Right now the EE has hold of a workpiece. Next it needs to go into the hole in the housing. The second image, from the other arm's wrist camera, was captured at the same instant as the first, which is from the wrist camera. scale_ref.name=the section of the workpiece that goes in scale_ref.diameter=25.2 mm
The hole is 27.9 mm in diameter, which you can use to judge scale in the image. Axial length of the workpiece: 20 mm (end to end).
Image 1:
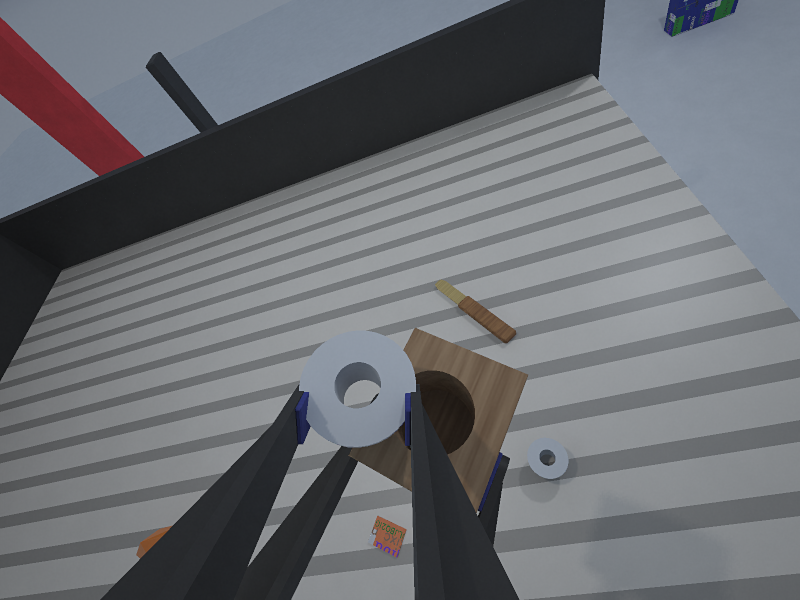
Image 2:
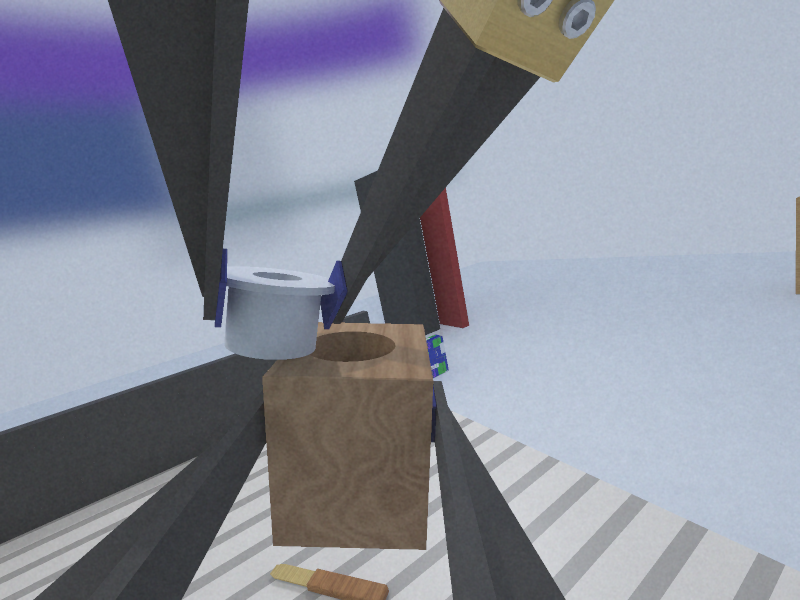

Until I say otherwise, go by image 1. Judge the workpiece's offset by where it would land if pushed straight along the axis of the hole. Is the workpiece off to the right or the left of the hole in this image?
The left

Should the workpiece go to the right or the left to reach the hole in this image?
The right

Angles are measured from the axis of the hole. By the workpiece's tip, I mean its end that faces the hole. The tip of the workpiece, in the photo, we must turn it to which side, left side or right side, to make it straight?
right

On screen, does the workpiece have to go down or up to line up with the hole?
Down

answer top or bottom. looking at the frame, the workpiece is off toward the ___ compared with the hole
top
